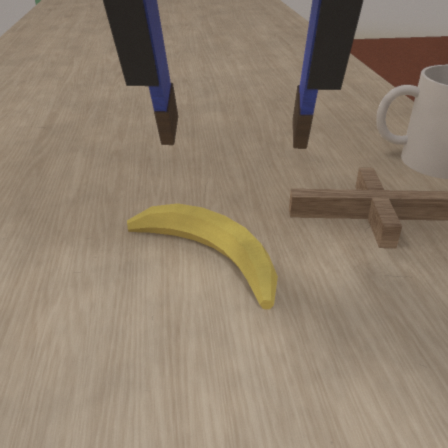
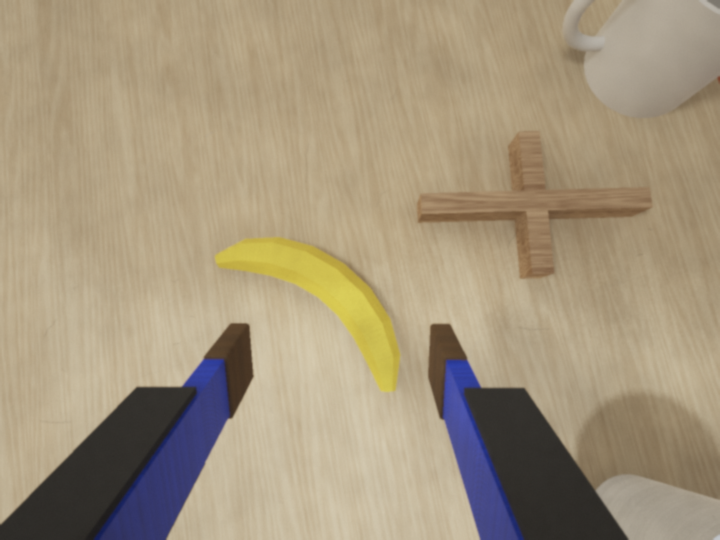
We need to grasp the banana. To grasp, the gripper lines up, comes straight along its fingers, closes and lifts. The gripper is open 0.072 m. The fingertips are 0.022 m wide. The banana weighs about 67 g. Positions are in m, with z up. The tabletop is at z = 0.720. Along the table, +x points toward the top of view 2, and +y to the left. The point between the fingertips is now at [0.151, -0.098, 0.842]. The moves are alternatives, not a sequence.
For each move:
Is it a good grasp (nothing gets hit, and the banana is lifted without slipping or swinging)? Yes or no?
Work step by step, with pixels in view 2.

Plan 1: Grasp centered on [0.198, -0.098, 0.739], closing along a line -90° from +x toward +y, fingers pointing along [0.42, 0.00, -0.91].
Open fingertips: [296, 274] and [403, 274]
Their height above the table: 0.019 m
Way in: a finger hits the banana at [294, 270].
Answer: No

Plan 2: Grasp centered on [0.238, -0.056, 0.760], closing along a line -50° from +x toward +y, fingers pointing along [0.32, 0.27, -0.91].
Open fingertips: [238, 243] and [327, 173]
Their height above the table: 0.040 m
Way in: clear.
Between the pads: nothing. They close 0.013 m short of it.
Answer: No

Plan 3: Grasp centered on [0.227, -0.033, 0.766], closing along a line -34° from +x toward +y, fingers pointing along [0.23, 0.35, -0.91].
Open fingertips: [209, 269] and [277, 175]
Their height above the table: 0.046 m
Way in: clear.
Between the pads: nothing. They close 0.023 m short of it.
Answer: No

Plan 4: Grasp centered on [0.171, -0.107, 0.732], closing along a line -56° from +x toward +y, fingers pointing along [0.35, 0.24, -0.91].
Open fingertips: [318, 346] and [406, 286]
Their height above the table: 0.012 m
Way in: clear.
The fingers overlap it by 0.017 m from their tips.
Width at the pads: 0.028 m
Once gripped, the pads press on it head-on.
Weight: about 67 g
Center of mass: [323, 290]
The pads can hold that.
Answer: Yes

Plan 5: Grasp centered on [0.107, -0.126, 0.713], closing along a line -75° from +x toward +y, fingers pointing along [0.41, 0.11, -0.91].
Open fingertips: [340, 423] and [439, 396]
Their height above the table: -0.007 m
Way in: a finger hits the table at [450, 421].
Answer: No
